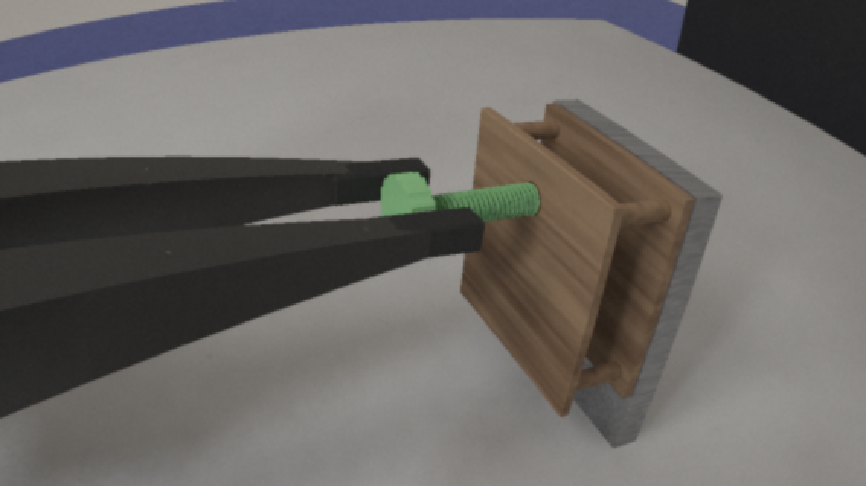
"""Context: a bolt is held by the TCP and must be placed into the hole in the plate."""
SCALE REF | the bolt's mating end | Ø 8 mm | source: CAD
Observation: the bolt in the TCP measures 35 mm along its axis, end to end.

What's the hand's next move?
It's lined up and straight, so slide it straight in.
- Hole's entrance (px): (531, 198)
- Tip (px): (531, 198)
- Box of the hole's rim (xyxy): [522, 181, 541, 215]
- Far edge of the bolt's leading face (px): (523, 199)
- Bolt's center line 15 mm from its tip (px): (475, 206)
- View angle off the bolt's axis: 58°
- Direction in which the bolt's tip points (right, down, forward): [0.93, -0.23, 0.30]
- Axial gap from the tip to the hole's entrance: 0 mm
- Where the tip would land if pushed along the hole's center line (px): (531, 198)
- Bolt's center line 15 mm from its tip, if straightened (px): (475, 206)
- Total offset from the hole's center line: 0 mm
